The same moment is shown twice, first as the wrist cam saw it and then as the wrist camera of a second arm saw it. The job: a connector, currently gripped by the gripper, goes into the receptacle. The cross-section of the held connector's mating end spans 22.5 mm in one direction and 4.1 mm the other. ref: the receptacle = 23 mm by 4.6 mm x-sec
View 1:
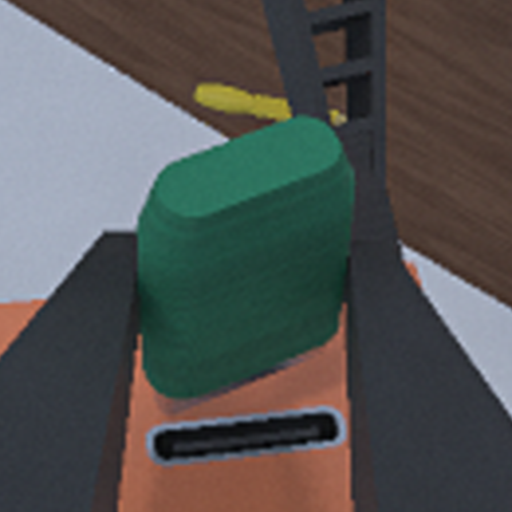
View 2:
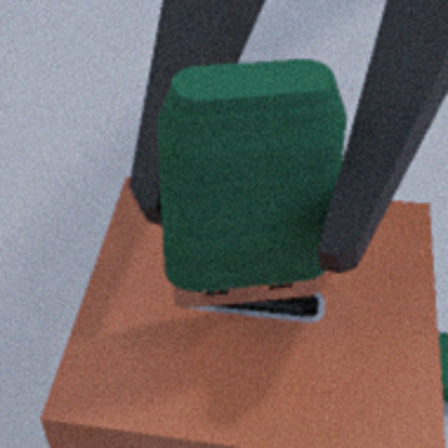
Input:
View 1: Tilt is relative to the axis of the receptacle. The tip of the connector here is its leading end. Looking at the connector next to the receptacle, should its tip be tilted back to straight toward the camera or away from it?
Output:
Its tip should be tilted back toward the camera.
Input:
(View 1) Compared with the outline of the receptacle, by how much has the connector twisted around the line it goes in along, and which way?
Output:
Anticlockwise, 18°.
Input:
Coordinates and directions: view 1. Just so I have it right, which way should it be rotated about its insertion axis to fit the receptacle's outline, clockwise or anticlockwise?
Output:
Clockwise
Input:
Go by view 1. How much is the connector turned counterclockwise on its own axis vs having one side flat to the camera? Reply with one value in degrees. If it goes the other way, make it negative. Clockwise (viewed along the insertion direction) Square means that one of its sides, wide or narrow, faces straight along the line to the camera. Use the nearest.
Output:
29
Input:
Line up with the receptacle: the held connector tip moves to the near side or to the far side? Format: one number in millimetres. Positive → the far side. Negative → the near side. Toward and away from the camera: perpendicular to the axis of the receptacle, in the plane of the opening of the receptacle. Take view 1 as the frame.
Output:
-4
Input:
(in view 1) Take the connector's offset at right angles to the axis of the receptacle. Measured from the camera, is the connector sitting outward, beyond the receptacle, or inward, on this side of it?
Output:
Outward
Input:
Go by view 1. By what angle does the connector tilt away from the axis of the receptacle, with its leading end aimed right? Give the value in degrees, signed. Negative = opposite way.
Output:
1
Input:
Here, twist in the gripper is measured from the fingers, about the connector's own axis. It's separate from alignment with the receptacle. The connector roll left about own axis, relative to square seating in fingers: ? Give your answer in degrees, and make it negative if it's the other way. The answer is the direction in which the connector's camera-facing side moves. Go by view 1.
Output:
-29
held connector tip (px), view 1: [240, 372]
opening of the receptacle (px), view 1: [246, 436]
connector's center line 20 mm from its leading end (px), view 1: [244, 275]
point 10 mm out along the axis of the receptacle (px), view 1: [249, 386]
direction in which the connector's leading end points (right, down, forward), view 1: [-0.02, 0.76, 0.65]
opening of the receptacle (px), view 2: [248, 299]
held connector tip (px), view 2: [245, 293]
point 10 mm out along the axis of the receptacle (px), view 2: [247, 258]
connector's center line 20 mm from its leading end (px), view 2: [249, 194]
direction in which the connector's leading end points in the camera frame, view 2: [0.01, 0.82, 0.57]
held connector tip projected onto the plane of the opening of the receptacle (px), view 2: [246, 321]
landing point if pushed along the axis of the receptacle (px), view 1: [238, 408]
